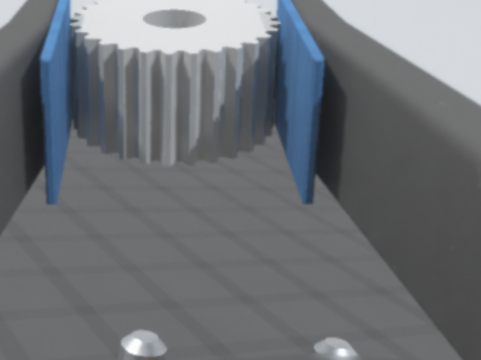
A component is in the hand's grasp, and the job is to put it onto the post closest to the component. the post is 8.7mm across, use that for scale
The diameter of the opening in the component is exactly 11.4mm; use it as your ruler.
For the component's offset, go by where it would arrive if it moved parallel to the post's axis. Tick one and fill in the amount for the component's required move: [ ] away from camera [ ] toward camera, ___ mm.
Toward camera, 2.4 mm
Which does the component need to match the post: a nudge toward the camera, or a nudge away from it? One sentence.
It needs a nudge toward the camera.
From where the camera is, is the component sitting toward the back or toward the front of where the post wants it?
back
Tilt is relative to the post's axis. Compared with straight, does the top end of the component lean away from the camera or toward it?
toward
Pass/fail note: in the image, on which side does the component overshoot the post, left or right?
Left
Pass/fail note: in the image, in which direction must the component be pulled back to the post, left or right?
Right
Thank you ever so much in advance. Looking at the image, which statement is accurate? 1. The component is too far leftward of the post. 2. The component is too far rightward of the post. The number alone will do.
1
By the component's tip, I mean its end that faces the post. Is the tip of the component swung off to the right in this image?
Yes.
